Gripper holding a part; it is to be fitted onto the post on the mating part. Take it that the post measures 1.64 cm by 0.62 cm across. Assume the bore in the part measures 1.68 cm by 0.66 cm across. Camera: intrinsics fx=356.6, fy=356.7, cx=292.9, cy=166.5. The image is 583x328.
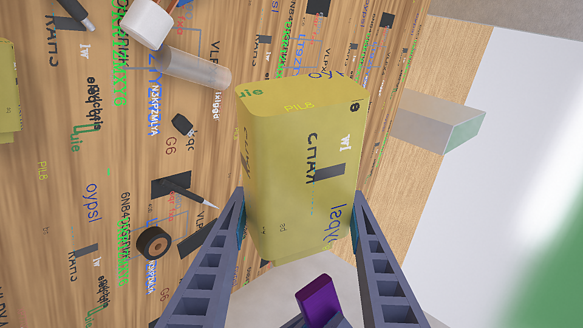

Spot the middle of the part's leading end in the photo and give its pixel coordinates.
[297, 244]
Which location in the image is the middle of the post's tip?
[313, 286]
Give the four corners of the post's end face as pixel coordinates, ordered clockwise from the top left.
[293, 294], [324, 272], [333, 279], [301, 303]
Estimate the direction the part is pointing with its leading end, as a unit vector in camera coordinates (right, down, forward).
[-0.01, 0.81, 0.59]
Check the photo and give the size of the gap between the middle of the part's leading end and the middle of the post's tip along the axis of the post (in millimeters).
20.3
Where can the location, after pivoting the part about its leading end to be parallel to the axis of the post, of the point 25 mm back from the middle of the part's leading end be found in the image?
[278, 190]
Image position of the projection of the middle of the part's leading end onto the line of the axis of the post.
[299, 248]
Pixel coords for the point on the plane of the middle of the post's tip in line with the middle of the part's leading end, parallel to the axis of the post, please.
[310, 282]
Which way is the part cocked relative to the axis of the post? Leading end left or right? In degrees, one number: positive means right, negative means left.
-14
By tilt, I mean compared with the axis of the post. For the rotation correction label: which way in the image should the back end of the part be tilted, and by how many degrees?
Left, 14°
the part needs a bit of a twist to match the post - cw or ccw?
ccw
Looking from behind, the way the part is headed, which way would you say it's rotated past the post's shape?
Clockwise.
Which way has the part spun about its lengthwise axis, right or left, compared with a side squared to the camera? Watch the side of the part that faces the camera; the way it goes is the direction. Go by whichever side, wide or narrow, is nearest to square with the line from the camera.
Right
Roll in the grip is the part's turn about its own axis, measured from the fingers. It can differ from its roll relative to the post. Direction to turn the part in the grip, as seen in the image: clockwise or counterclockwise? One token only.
clockwise
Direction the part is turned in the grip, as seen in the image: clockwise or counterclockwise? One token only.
counterclockwise
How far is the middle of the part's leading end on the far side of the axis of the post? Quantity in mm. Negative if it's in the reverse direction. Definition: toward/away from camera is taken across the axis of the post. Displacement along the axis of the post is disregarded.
3.1
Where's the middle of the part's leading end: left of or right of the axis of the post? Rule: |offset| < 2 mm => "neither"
neither
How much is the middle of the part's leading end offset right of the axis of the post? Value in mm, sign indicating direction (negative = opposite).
-0.4
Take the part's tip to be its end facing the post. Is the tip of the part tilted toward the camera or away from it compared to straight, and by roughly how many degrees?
Away from the camera, 15°
